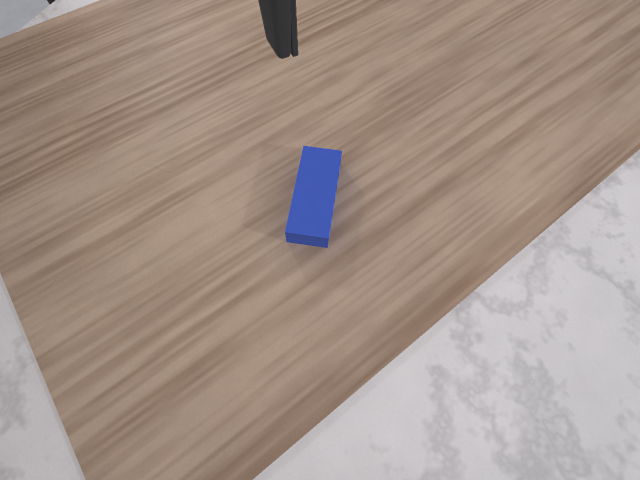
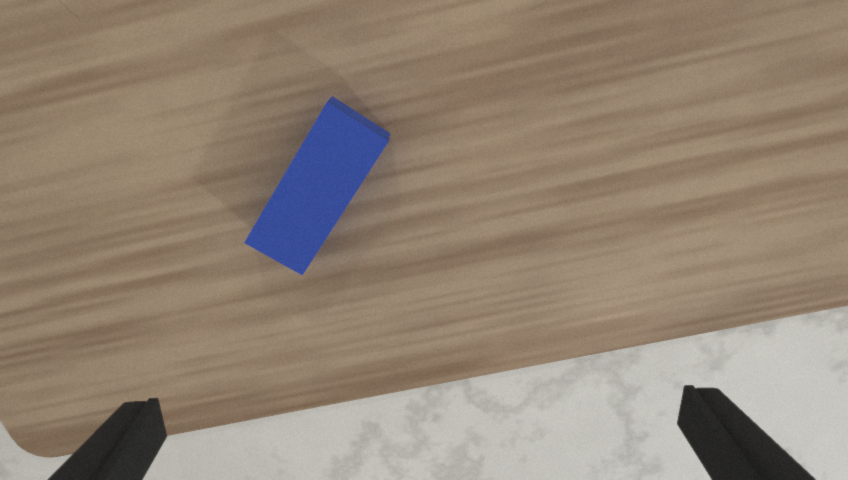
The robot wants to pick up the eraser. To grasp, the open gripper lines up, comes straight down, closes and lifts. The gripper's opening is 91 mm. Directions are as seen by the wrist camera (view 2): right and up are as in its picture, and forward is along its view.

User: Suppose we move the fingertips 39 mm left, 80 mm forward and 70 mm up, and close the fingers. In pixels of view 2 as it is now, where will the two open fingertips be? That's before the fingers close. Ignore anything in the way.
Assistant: (156, 117) and (443, 112)

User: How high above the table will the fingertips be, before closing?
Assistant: 5 mm

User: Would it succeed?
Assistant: No
